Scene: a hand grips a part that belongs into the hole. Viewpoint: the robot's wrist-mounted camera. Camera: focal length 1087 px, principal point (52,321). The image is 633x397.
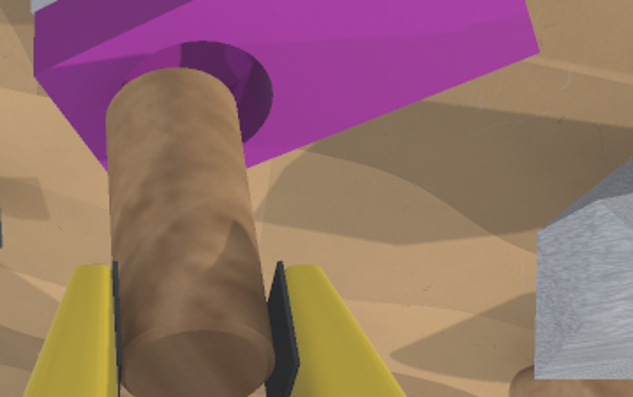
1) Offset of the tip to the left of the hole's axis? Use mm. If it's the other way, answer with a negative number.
4.1
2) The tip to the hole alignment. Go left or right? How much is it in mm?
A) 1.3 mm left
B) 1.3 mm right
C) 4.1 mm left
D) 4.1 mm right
D
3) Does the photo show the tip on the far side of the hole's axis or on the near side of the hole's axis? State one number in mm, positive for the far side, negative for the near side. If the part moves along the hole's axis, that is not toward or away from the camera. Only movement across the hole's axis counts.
-1.2
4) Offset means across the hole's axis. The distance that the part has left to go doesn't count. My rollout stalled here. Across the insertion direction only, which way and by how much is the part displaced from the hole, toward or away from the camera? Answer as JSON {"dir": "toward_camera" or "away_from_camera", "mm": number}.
{"dir": "toward_camera", "mm": 1.2}
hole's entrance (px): (194,104)
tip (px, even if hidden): (170,115)
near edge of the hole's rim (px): (188,41)
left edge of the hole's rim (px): (117,114)
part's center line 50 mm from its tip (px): (194,361)
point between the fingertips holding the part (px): (190,301)
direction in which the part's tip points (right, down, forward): [0.00, -0.79, 0.61]
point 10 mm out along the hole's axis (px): (199,145)
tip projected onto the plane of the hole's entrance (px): (169,101)
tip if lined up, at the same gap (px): (195,117)
